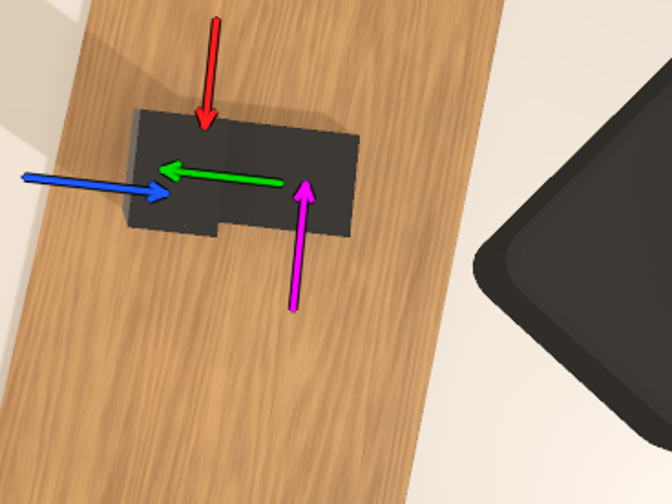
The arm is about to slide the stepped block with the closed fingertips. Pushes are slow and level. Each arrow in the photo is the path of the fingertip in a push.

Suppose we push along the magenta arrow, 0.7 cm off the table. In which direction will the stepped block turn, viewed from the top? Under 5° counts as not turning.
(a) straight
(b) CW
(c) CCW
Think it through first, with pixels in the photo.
The push goes from (293, 308) to (305, 184).
In the photo, it goes mostly up.
The center of mass is at (199, 169). Projected to the push's height, it's at (194, 167).
The push's line passes right of the center of mass.
Pushing up, right of the center of mass, turns it counterclockwise.
Answer: c
